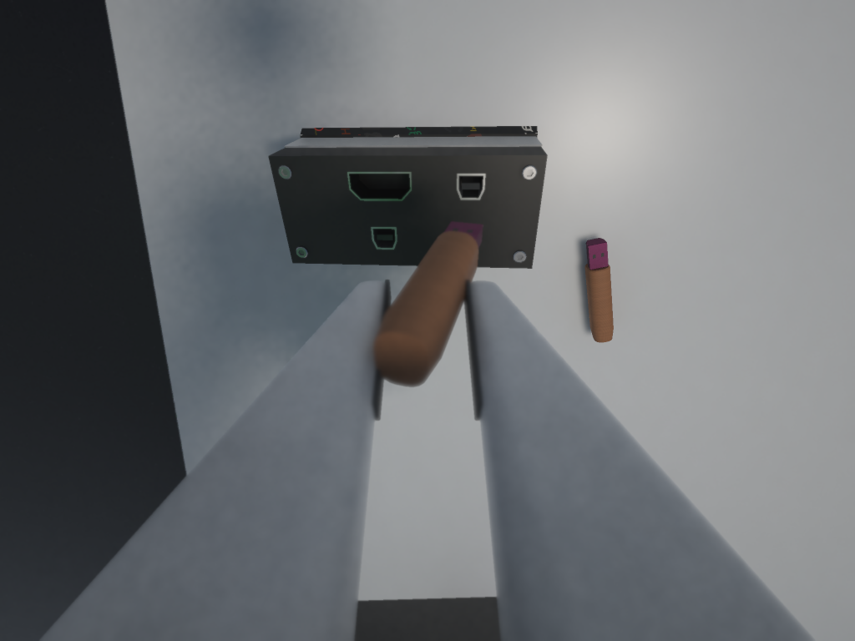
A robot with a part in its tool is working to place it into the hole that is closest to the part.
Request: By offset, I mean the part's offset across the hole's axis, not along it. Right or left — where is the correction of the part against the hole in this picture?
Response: Right
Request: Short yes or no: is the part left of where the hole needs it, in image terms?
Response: Yes
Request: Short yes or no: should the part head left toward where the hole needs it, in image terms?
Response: No
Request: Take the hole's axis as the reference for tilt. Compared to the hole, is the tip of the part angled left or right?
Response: Right.
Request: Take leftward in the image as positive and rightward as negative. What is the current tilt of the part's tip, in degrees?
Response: -10°
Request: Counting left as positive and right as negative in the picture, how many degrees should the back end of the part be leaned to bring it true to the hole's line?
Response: -10°
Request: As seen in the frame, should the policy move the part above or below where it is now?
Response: Below
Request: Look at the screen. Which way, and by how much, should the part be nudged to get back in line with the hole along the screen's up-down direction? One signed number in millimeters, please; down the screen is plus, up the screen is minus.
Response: +0.9 mm
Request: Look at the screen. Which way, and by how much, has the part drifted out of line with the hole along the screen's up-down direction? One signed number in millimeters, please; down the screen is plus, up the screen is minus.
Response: -0.9 mm
